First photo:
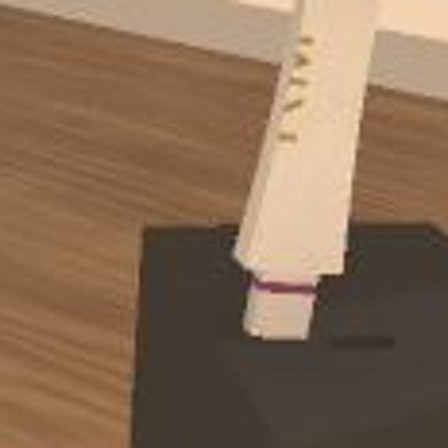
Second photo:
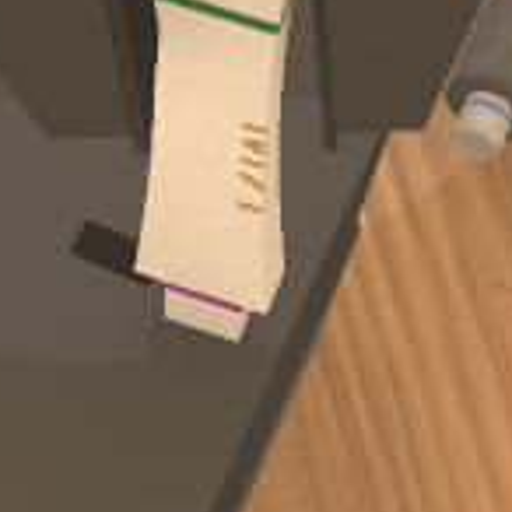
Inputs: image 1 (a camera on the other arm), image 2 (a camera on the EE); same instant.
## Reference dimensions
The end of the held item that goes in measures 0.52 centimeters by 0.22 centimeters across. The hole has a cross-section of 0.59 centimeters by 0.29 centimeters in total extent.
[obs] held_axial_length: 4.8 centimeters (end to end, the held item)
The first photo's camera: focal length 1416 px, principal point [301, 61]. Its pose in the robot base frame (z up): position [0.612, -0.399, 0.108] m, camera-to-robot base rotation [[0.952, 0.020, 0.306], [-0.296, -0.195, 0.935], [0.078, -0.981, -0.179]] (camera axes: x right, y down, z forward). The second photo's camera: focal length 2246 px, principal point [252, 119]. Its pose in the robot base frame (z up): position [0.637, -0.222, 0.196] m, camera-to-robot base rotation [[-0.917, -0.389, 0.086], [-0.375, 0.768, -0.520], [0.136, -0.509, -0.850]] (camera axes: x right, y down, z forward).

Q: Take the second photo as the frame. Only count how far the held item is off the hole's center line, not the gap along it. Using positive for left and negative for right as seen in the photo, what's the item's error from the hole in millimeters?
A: -6.8 mm
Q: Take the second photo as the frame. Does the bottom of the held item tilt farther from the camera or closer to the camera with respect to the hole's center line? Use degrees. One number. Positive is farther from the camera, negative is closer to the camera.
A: -2
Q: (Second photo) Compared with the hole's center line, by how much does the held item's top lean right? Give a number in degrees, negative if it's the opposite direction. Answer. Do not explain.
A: -6
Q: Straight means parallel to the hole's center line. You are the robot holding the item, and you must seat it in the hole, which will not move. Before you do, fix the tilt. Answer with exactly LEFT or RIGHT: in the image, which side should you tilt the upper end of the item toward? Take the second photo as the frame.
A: RIGHT
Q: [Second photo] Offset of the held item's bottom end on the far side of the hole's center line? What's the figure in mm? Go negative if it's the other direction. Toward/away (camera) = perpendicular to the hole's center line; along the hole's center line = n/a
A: -3.4
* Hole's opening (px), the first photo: [361, 342]
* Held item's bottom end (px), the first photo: [274, 333]
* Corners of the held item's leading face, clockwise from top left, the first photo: [243, 327], [298, 329], [306, 339], [250, 336]
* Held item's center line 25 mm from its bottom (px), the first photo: [327, 53]
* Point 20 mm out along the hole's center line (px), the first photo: [382, 119]
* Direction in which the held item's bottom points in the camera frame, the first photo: [-0.18, 0.97, 0.15]
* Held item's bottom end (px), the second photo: [207, 317]
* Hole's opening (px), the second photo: [116, 252]
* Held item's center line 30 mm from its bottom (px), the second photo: [219, 55]
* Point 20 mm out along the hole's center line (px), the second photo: [145, 98]
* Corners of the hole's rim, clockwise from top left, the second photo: [85, 218], [165, 252], [148, 287], [67, 252]
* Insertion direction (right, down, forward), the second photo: [-0.14, 0.51, 0.85]
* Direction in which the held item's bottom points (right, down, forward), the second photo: [-0.04, 0.55, 0.83]
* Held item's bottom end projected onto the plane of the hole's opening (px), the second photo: [206, 320]
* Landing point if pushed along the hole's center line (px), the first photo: [274, 337]
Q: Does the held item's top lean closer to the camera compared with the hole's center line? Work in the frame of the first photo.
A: No
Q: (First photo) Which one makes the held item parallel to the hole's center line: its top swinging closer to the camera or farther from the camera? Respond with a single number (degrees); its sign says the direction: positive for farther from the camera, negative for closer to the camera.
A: -2
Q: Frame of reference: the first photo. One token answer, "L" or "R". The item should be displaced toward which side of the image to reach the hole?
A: R
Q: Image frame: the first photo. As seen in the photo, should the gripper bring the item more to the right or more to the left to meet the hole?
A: It should bring it more to the right.
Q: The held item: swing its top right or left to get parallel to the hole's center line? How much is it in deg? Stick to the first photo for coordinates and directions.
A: Left, 6°
